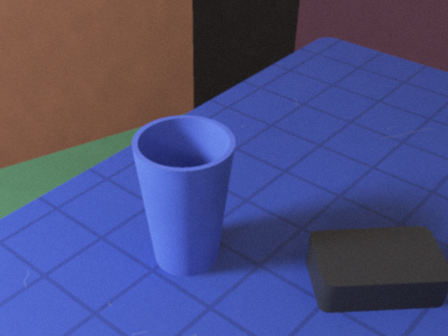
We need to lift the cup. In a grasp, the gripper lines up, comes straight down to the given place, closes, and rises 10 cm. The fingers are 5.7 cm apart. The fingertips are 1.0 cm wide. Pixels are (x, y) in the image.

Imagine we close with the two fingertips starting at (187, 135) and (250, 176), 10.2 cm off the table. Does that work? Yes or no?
No
